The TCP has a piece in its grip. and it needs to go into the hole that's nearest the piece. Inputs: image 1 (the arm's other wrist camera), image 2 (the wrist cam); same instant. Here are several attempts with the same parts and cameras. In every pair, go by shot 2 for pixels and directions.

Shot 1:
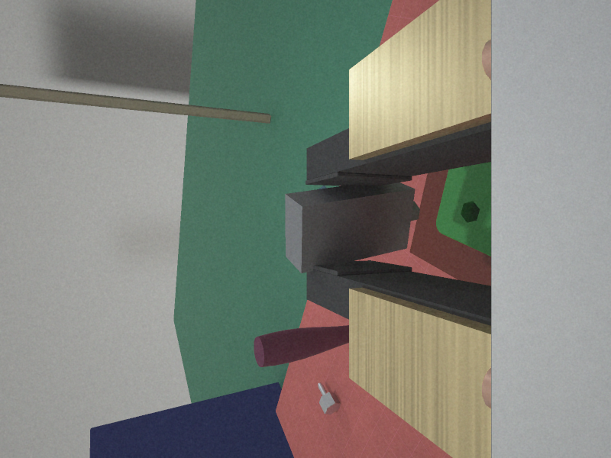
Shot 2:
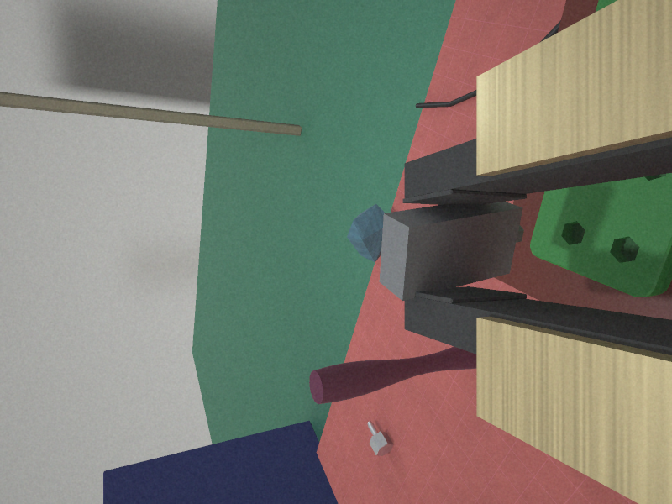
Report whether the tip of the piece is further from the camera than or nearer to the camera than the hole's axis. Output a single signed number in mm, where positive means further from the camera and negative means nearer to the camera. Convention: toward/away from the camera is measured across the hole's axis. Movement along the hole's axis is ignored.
+1.9
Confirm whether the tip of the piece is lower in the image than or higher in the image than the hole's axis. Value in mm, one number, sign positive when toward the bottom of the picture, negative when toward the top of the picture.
-0.8
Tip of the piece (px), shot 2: (515, 232)
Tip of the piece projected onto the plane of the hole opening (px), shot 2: (567, 230)
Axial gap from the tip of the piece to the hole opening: 25.6 mm

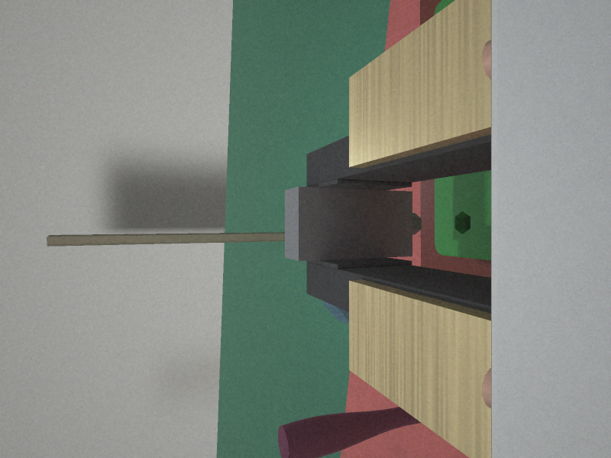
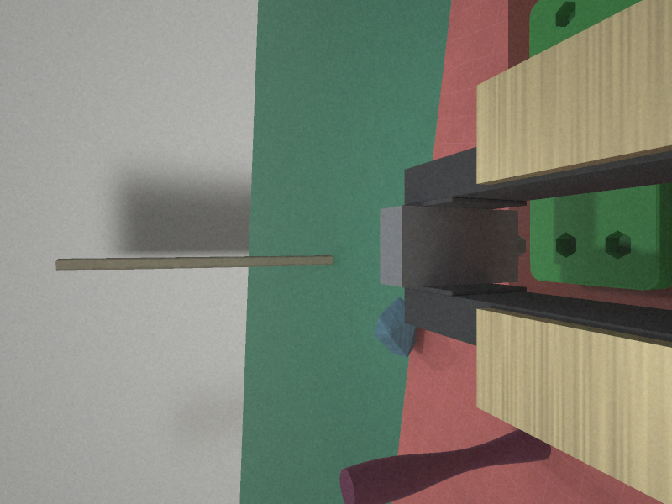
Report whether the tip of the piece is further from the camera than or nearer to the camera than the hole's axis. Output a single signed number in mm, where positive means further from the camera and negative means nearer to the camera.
0.0
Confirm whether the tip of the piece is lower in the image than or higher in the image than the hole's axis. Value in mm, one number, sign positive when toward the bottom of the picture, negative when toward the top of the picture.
+0.3
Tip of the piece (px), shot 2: (517, 246)
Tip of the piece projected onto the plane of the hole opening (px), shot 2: (565, 246)
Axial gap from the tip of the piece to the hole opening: 20.4 mm

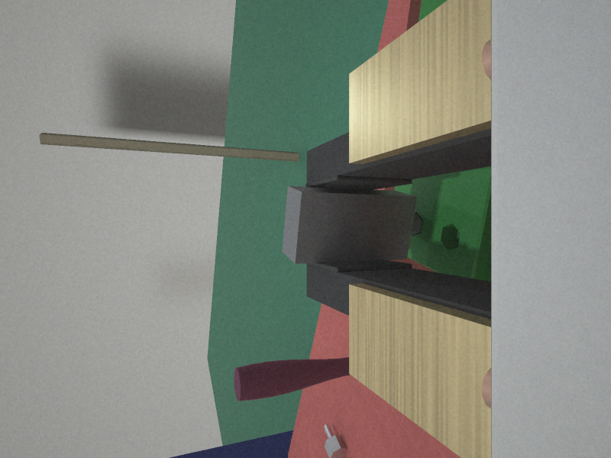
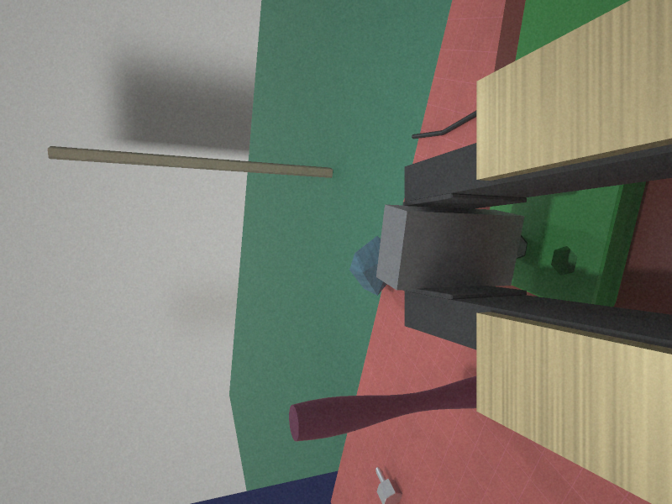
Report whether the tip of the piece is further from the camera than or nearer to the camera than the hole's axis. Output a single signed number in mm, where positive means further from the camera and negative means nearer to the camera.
-0.5
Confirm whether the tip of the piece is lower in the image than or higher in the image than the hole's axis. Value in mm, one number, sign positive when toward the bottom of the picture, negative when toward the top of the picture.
+0.1
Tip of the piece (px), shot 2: (517, 246)
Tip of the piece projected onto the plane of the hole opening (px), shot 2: (518, 246)
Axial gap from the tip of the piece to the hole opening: 0.2 mm

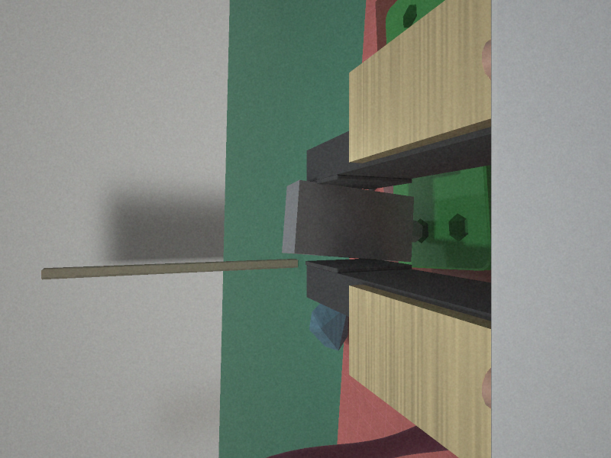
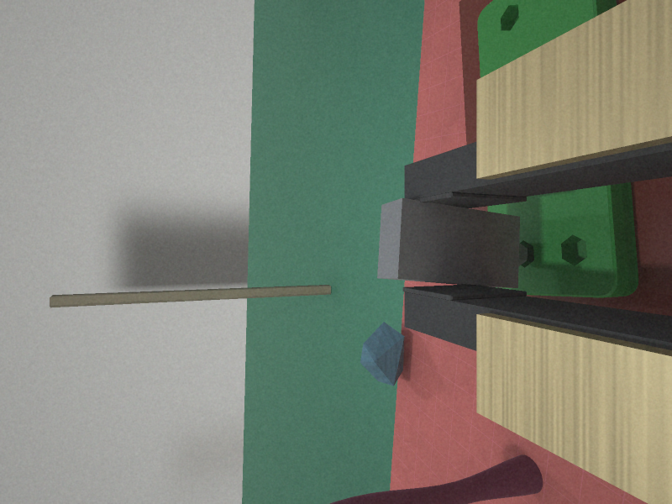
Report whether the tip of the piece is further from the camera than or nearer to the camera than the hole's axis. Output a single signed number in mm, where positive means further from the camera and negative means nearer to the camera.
+0.4
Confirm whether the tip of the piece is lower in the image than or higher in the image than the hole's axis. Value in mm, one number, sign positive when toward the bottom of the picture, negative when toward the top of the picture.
+0.3
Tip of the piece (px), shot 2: (519, 254)
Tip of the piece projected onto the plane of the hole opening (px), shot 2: (523, 254)
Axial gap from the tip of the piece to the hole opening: 1.4 mm

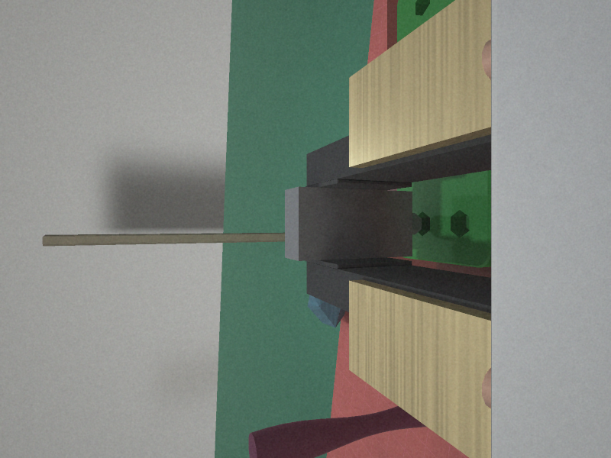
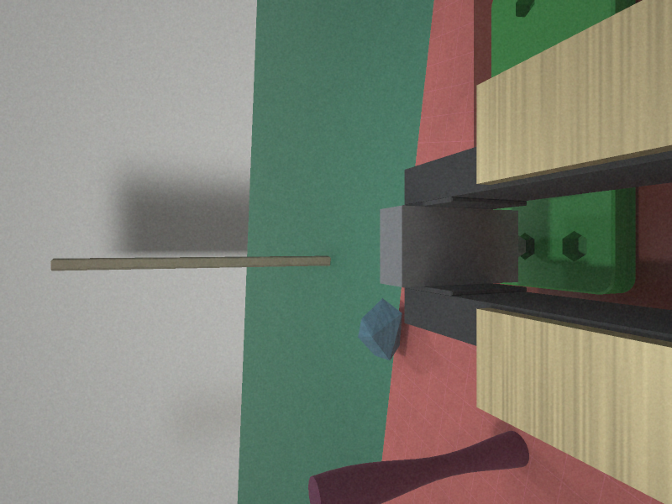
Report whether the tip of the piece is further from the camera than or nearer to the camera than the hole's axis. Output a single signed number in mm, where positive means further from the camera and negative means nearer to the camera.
0.0
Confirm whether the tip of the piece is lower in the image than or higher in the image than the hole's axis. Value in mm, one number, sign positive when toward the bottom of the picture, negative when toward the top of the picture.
0.0
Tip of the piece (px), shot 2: (517, 246)
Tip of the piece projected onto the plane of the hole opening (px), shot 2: (524, 246)
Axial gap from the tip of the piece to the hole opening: 2.9 mm
